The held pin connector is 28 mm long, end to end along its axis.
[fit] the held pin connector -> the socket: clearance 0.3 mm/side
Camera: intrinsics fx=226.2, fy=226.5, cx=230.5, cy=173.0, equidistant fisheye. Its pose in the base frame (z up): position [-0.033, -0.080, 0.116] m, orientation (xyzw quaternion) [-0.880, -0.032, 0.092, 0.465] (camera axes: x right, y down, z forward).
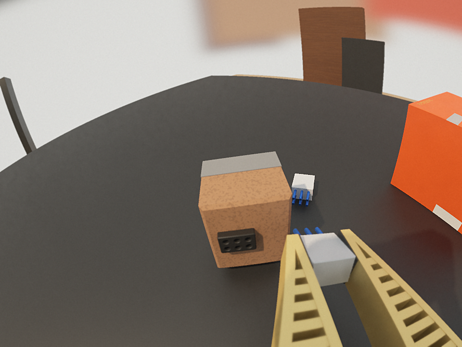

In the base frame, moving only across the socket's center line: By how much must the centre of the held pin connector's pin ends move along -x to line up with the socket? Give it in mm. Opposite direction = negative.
29.4

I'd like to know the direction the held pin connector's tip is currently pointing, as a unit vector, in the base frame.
[-0.22, 0.91, -0.34]

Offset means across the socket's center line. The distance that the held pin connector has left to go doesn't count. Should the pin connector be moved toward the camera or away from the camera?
away from the camera

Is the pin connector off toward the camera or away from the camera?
toward the camera

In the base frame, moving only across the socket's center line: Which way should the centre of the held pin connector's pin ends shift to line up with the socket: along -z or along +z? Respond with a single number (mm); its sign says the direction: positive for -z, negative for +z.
5.5

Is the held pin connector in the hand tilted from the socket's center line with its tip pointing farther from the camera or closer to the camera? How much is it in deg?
19° farther

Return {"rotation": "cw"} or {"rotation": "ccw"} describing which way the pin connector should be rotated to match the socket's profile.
{"rotation": "ccw"}

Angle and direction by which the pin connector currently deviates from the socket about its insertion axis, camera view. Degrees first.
9° clockwise

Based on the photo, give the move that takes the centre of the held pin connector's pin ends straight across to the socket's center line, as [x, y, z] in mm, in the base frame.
[-29.4, -5.5, -5.5]

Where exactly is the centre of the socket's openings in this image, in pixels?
(237, 244)

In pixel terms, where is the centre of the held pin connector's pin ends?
(305, 235)

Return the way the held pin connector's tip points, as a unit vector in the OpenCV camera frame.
[-0.05, -0.23, 0.97]

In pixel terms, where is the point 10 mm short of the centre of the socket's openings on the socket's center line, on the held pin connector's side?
(239, 262)

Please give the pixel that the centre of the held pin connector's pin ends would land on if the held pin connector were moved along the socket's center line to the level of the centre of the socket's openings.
(302, 226)
